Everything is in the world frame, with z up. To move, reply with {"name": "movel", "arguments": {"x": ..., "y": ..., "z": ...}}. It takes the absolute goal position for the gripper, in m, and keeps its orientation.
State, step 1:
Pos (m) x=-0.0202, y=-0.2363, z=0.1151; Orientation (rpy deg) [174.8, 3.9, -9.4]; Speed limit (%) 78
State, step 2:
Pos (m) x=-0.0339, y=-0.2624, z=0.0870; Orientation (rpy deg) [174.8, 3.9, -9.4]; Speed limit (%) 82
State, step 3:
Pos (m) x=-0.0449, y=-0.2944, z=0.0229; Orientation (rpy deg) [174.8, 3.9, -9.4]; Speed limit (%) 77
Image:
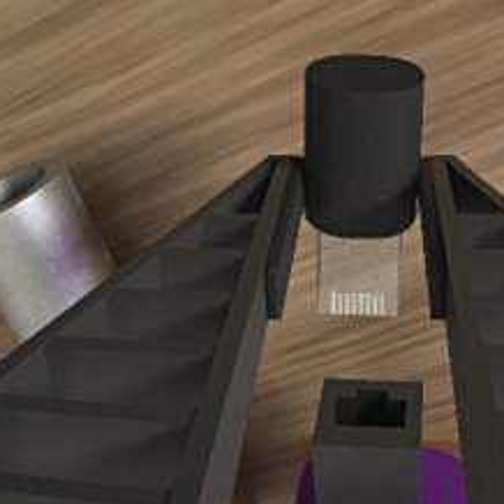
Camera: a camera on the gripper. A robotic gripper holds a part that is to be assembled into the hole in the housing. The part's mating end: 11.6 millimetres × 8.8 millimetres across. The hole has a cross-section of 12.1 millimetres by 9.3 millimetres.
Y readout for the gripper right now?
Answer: -0.2944 m

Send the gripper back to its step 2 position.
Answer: {"name": "movel", "arguments": {"x": -0.0339, "y": -0.2624, "z": 0.0870}}
